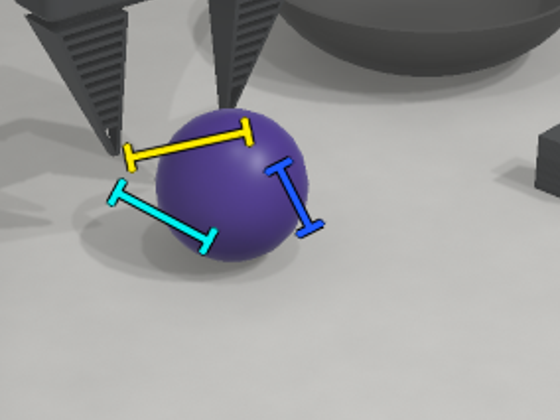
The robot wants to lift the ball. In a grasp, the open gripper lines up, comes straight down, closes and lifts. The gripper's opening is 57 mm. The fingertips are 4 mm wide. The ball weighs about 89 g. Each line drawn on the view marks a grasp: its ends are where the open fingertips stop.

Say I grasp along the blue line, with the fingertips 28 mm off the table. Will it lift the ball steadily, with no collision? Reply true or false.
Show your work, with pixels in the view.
Open fingertips: (278, 166) and (310, 228)
Way in: a finger hits the ball at (274, 139).
Answer: false
